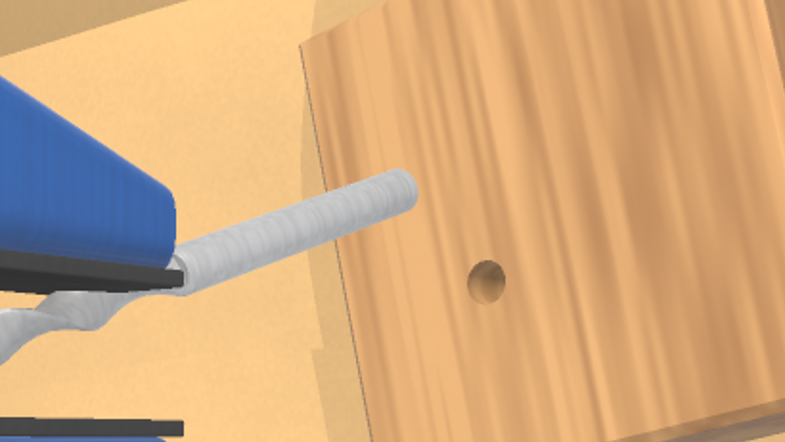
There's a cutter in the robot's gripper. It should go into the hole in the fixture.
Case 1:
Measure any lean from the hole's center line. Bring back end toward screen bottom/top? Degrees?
Toward screen top, 18°
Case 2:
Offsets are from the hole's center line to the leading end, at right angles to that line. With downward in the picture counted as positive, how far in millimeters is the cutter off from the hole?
-6.6 mm
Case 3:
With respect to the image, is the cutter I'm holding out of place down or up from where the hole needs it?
up
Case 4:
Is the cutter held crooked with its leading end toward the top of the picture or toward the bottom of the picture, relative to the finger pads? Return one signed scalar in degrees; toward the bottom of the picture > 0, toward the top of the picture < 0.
-18
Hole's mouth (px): (486,282)
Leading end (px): (402,189)
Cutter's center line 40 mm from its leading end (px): (46,319)
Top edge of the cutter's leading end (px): (402,167)
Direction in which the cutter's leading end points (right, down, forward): [0.67, -0.32, 0.67]
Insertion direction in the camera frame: [0.68, 0.00, 0.74]
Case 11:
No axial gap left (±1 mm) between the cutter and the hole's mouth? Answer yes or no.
No
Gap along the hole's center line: 15.2 mm
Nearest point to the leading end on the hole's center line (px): (385,269)
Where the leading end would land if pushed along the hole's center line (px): (502,209)
